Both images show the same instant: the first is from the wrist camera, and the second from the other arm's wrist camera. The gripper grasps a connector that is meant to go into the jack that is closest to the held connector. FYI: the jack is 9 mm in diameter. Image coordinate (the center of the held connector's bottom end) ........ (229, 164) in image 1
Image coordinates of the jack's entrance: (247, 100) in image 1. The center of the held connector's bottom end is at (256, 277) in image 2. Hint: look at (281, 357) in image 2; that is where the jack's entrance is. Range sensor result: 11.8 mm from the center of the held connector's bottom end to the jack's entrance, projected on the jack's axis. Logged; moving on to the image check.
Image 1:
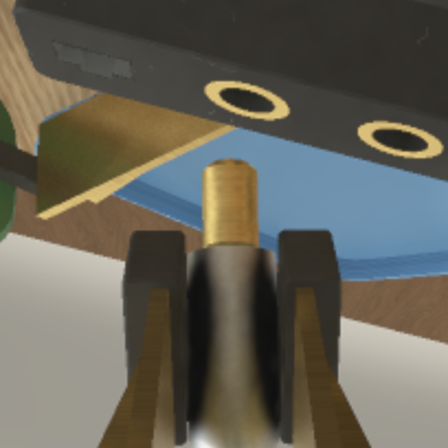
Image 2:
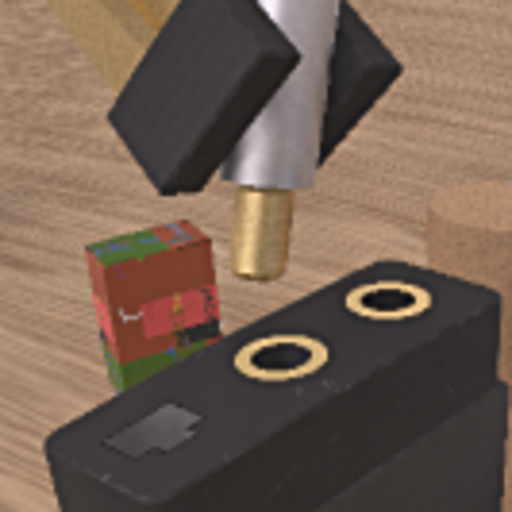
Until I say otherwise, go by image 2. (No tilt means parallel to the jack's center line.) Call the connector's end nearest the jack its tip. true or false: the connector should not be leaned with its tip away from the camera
false

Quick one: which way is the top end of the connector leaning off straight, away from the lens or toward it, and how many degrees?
Away from the lens, 11.1°

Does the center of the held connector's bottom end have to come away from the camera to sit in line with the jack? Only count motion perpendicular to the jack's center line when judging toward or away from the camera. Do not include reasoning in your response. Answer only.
no

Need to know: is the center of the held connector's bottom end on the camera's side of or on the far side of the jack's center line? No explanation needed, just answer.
far side

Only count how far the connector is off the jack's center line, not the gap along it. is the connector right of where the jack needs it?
no

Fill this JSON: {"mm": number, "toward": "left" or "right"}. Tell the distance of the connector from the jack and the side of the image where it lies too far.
{"mm": 2.5, "toward": "left"}

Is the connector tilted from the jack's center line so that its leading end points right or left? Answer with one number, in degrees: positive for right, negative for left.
-10.7

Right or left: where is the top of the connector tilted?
right

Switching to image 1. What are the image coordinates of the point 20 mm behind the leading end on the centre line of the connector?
(231, 296)

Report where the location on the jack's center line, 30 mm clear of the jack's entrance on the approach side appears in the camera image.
(197, 285)

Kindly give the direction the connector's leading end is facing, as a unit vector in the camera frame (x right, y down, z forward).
[-0.02, -0.99, 0.15]

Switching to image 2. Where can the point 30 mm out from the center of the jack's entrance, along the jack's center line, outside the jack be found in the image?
(264, 160)

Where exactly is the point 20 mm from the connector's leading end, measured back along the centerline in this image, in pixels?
(271, 139)

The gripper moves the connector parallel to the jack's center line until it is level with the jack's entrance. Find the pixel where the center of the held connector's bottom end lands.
(263, 349)

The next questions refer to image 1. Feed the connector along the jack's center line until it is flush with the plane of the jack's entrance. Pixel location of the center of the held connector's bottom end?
(248, 91)
